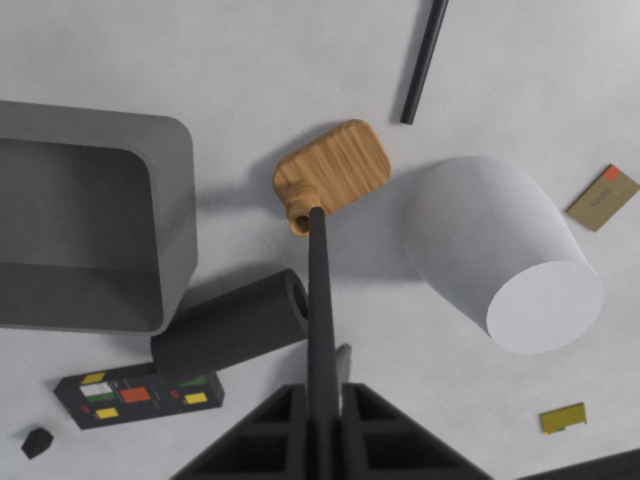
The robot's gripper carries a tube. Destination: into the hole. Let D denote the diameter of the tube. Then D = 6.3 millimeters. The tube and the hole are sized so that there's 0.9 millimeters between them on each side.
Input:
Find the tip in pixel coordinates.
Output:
x=316, y=213

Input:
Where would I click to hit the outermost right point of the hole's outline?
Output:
x=312, y=224

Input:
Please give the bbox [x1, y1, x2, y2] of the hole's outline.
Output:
[293, 216, 312, 233]

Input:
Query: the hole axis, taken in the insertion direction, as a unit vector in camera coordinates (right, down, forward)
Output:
[-0.03, -0.46, 0.89]

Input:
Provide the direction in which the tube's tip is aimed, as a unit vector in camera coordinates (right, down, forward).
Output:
[-0.02, -0.43, 0.90]

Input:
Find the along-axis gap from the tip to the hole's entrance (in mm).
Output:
1 mm

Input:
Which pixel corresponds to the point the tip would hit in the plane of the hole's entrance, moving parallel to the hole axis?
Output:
x=316, y=212

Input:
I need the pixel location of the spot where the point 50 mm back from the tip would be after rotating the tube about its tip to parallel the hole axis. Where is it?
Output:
x=320, y=280

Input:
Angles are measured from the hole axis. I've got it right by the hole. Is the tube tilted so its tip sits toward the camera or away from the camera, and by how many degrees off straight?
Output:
Tip away from the camera, 2°

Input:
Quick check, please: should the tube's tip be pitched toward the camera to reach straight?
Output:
Yes

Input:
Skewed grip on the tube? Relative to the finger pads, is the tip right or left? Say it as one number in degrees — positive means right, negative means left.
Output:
0

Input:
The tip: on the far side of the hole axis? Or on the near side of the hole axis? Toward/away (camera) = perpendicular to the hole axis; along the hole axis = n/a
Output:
near side

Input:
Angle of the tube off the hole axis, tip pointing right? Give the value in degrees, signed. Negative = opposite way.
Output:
1

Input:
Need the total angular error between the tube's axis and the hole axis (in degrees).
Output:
2 deg

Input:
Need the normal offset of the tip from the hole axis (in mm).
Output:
8 mm
